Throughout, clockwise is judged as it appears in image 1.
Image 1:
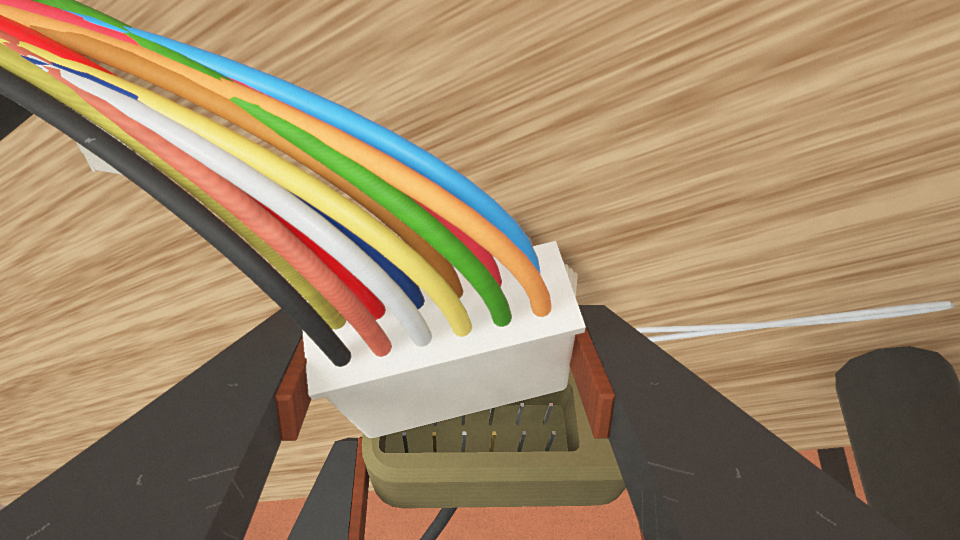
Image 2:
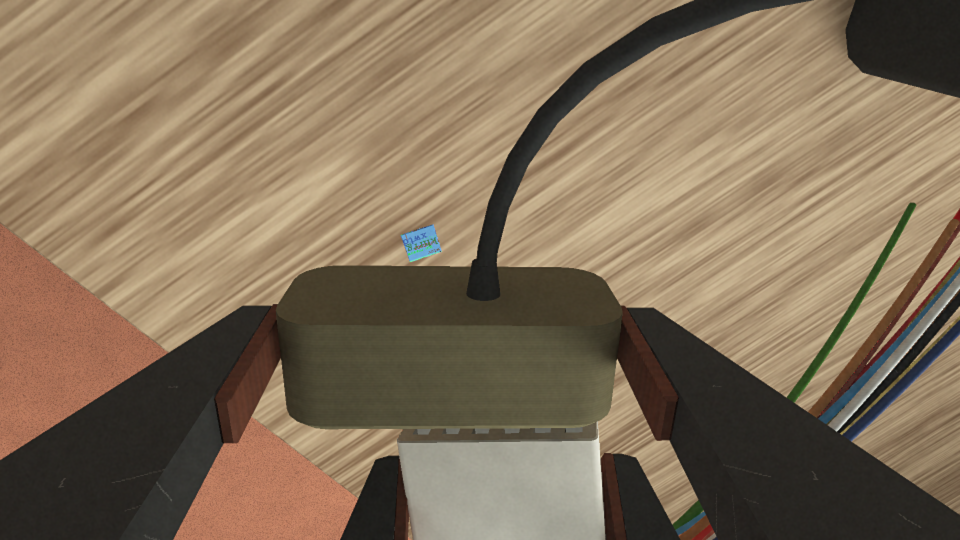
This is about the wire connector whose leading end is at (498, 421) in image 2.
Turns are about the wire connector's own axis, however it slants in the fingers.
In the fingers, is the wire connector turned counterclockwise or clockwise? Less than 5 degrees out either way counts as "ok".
counterclockwise

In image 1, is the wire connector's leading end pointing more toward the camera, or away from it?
away

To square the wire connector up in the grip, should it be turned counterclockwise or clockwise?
clockwise
